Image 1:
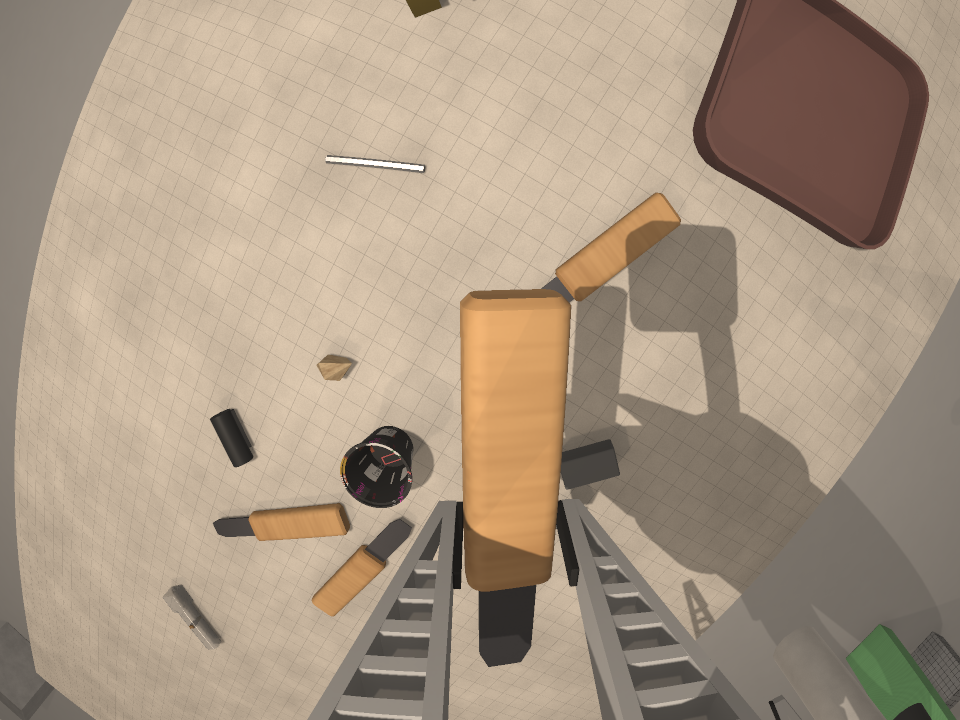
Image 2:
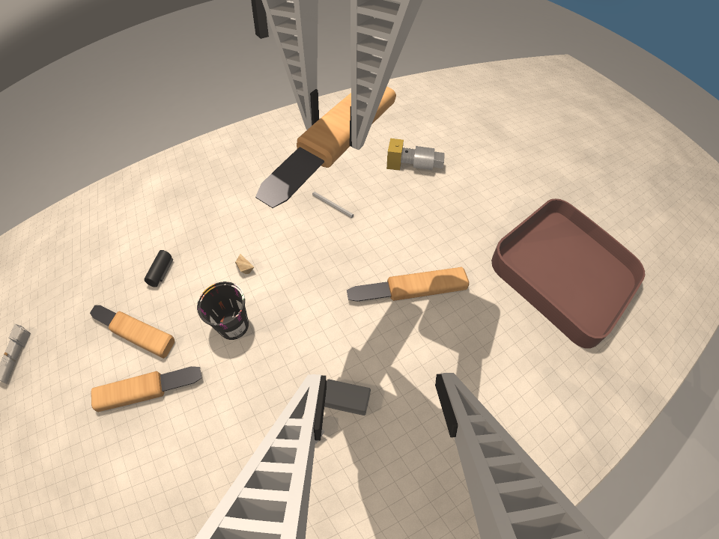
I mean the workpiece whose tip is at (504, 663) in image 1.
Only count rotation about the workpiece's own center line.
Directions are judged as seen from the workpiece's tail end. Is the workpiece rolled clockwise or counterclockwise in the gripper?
Counterclockwise

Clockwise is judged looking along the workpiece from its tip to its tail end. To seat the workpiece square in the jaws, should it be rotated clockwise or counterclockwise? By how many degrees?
Counterclockwise, 10 degrees

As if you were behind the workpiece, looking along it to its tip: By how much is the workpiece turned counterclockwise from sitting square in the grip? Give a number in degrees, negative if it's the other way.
10

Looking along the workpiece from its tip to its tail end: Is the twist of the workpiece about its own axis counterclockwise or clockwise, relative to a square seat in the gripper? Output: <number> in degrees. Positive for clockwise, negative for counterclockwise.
10
